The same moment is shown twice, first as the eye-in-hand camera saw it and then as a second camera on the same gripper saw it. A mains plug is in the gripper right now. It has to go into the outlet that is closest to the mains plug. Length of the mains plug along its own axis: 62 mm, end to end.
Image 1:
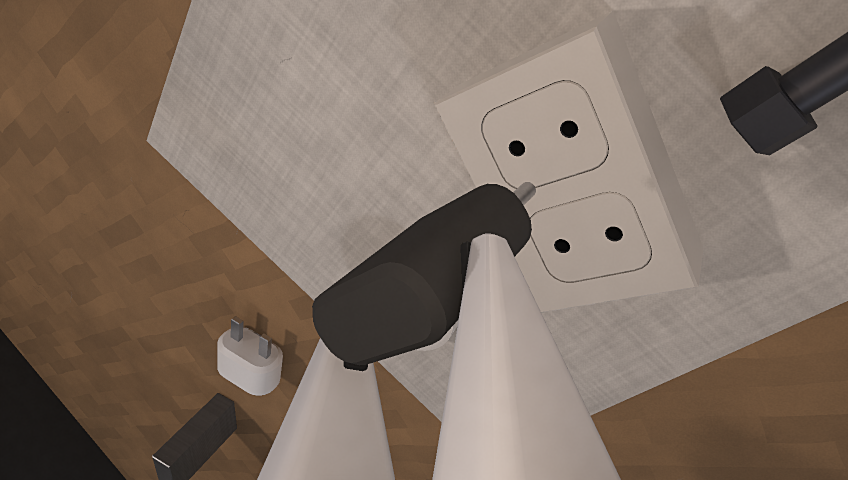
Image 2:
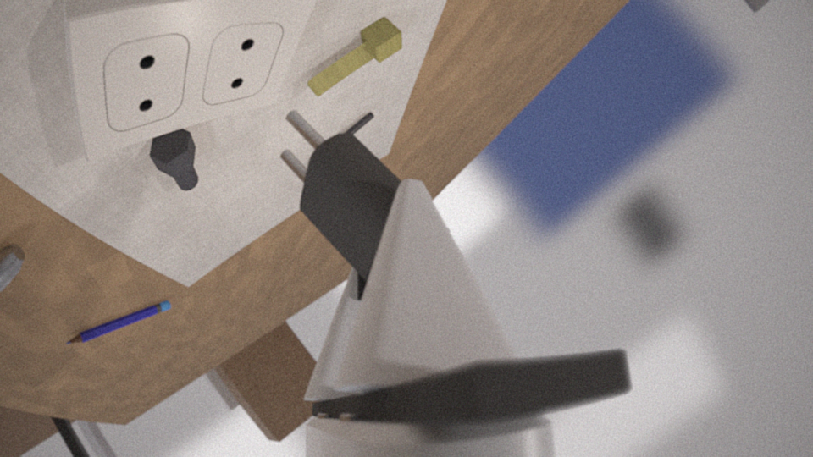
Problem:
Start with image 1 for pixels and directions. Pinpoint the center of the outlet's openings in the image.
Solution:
(542, 139)
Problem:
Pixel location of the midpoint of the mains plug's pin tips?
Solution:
(501, 202)
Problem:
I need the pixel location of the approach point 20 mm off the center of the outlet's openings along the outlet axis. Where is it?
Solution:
(523, 162)
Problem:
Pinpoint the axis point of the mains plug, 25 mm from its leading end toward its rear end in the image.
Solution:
(457, 241)
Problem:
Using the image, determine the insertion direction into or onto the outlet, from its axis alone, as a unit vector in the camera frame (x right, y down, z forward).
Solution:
[0.44, -0.49, 0.75]
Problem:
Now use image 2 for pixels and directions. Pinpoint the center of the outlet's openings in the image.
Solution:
(242, 64)
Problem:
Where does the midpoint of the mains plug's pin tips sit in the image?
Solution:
(286, 134)
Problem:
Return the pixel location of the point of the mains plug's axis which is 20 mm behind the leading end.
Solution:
(324, 174)
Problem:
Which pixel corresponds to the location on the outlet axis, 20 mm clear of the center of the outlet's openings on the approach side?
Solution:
(264, 95)
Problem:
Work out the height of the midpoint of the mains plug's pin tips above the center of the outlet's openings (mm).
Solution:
41
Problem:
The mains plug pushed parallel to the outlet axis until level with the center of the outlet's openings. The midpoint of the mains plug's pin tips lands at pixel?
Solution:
(235, 63)
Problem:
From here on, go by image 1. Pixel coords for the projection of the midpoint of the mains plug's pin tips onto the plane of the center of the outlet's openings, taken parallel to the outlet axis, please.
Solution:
(543, 148)
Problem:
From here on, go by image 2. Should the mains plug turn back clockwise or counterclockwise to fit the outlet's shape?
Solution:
clockwise
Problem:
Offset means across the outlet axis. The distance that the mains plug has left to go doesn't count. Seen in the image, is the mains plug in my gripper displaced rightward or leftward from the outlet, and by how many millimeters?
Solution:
Leftward, 2 mm
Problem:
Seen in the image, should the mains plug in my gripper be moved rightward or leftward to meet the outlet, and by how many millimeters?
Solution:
Rightward, 2 mm
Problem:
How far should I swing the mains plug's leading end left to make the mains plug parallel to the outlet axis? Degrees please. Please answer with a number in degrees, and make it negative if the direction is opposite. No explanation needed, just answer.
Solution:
-6
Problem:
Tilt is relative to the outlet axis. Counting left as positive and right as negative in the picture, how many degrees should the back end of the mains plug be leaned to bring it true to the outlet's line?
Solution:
6°
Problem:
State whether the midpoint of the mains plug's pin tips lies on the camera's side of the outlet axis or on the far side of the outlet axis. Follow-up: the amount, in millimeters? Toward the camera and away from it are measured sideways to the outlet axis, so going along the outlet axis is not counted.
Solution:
3 mm to the camera's side
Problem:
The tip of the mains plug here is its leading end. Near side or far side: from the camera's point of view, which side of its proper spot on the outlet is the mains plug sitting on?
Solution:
Near side
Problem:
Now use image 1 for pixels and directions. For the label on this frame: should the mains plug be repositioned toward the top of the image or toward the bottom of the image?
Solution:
Top
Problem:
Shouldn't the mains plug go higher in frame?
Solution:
Yes
